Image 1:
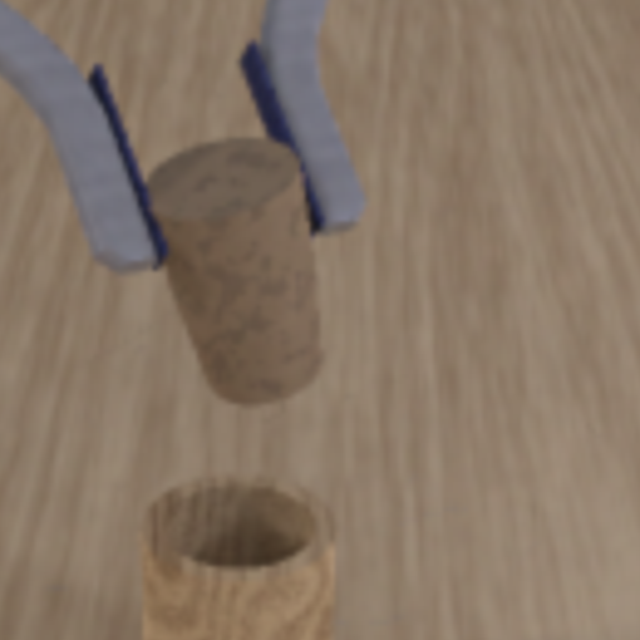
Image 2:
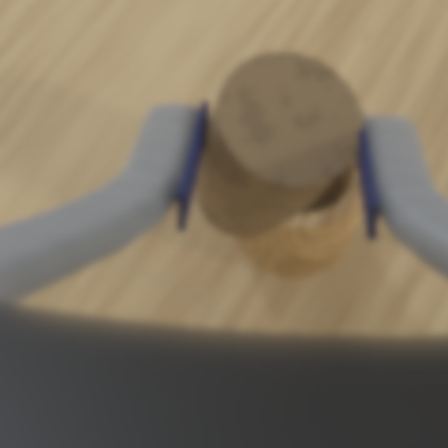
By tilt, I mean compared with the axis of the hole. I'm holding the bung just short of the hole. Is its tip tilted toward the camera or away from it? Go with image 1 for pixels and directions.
Away from the camera.
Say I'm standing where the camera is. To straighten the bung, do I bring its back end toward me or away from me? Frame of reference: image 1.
Away
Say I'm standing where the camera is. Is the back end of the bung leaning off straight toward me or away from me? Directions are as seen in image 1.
Toward
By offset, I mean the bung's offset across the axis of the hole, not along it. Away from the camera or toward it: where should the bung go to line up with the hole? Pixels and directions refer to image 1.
Toward it
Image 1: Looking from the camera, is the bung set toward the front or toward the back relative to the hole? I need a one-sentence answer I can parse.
It is set toward the back.
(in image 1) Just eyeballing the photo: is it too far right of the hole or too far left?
It's too far right.
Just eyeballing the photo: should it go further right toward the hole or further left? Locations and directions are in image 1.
It should go further left.
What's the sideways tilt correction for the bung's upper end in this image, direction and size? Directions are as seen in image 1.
Right, 11°
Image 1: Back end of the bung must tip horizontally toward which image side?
Right
